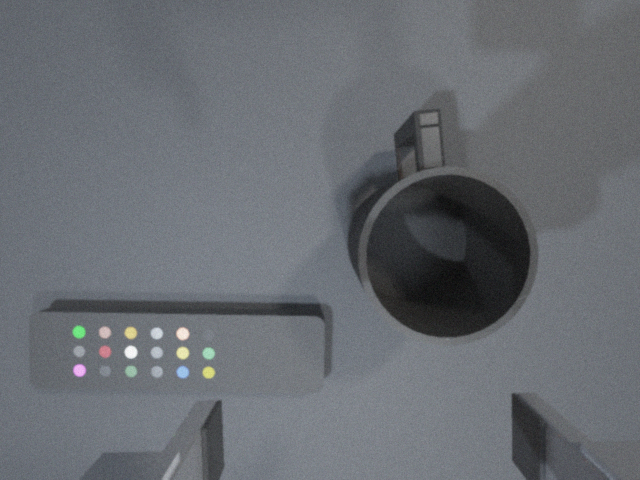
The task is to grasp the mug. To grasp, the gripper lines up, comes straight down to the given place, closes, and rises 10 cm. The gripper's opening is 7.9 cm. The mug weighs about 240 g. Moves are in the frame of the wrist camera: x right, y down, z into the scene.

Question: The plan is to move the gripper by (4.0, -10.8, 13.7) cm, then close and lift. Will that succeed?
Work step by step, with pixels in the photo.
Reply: Open fingertips: (343, 142) and (485, 138)
Their height above the table: 4.1 cm
Way in: clear.
The fingers overlap it by 4.8 cm from their tips.
Width at the pads: 1.1 cm
Once gripped, the pads press on it head-on.
Weight: about 240 g
Center of mass: (421, 236), 5.5 cm horizontally from the middle of where it's gripped
The pads can hold that.
Answer: Yes

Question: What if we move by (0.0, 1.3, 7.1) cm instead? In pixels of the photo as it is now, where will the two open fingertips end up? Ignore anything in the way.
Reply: (256, 397) and (444, 393)

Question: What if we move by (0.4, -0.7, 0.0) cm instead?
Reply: (239, 408) and (527, 401)

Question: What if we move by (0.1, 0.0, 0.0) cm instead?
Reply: (227, 433) and (514, 426)

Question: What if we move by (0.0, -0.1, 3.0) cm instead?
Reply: (241, 395) and (476, 389)

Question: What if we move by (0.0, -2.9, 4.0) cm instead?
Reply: (245, 306) and (467, 301)

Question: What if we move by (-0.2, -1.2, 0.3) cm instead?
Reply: (218, 385) and (500, 378)

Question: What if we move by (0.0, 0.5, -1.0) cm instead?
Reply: (215, 467) and (526, 460)
